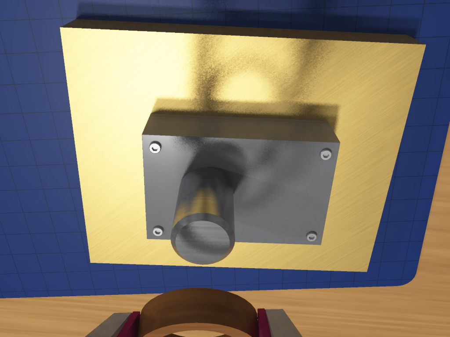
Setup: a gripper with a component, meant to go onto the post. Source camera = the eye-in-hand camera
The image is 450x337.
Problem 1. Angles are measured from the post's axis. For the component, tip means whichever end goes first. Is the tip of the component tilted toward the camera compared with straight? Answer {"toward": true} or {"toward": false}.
{"toward": true}
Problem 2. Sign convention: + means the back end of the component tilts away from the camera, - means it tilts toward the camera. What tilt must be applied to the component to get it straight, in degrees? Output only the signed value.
-15
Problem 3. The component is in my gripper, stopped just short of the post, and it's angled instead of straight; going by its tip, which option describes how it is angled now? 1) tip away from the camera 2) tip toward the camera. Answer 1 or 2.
2
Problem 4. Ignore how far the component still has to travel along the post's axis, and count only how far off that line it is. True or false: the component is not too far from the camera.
True
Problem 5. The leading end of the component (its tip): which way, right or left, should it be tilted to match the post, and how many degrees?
Right, 2°
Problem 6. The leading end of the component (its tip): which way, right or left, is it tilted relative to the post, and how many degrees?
Left, 2°
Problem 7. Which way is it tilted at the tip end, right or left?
left
